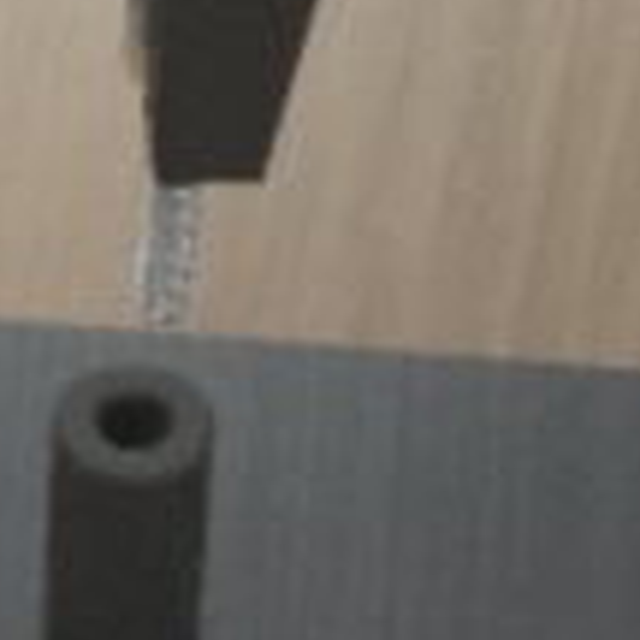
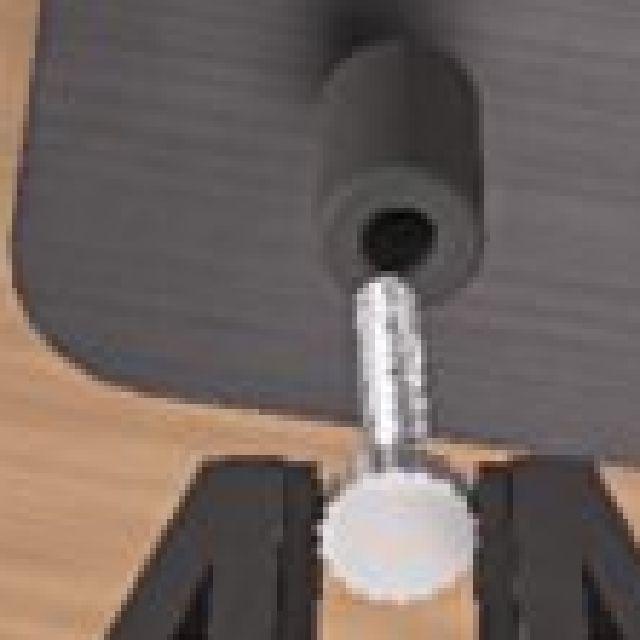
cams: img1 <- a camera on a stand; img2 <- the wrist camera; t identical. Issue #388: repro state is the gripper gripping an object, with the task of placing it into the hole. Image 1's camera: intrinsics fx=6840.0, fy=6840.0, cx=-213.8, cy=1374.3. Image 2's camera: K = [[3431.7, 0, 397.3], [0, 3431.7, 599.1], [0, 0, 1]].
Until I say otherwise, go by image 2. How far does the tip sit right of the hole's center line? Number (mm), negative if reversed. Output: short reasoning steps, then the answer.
Tip at (387, 303), hole at (401, 243)
Gap along the axis ≈ 7.9 mm
Pushed straight in, it lands at (387, 222)
Its miss has a component of 13.5 px left
Scale that way ≈ 19.14 px/mm
Offset = 13.5 / 19.14 = 0.7 mm
Final answer: -0.7
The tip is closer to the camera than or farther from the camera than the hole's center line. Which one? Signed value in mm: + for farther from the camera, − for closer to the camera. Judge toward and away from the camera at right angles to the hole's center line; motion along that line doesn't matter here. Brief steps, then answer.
Image 2: tip at (387, 303), hole at (401, 243)
Image 1: tip at (162, 307), hole at (133, 419)
Let g be the gap along the axis, d the offset away from image 2's camera, and s the offset to the right in image 2
s ≈ -0.7 mm
In image 2 it looks 3.0 mm out along the axis: 0.52 g + 0.86 d = 3.0
In image 1 it looks 6.0 mm out along the axis: 0.68 g - 0.1 d - 0.73 s = 6.0
Solving: g = 7.9 mm, d = -1.3 mm
Final answer: -1.3
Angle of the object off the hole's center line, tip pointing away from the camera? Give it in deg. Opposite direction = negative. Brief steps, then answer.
Tip at (387, 303)
20 mm back along its center line: (398, 524)
If it were straight, that would be at (386, 536)
The difference has a component of 11.5 px closer to the camera
At about 17.8 px/mm, that's 11.5 / 17.8 = 0.6 mm
Its rear end leans asin(0.6 / 20) = 2° that way, so its tip points farther from the camera
Final answer: 2
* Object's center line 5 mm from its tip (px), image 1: (170, 242)
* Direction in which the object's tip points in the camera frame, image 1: [-0.03, 0.55, 0.83]
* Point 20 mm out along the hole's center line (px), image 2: (401, 461)
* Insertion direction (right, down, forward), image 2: [0.00, -0.60, 0.80]
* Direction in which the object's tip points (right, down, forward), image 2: [-0.03, -0.57, 0.82]
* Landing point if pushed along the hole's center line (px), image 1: (156, 409)
